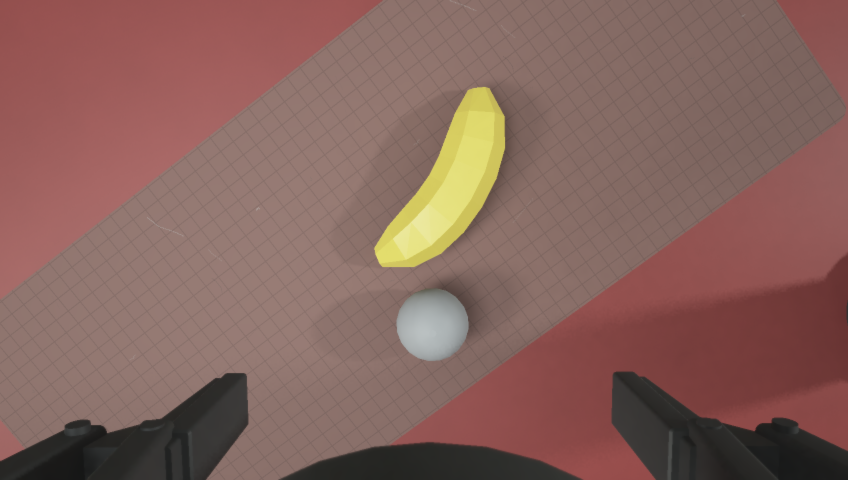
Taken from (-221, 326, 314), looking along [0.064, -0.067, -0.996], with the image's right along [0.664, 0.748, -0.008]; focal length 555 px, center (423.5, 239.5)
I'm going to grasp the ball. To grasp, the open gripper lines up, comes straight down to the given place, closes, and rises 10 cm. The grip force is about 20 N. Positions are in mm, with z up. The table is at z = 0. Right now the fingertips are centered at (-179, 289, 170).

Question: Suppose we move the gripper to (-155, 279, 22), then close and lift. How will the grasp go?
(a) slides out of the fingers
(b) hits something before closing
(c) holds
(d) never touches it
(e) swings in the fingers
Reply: c
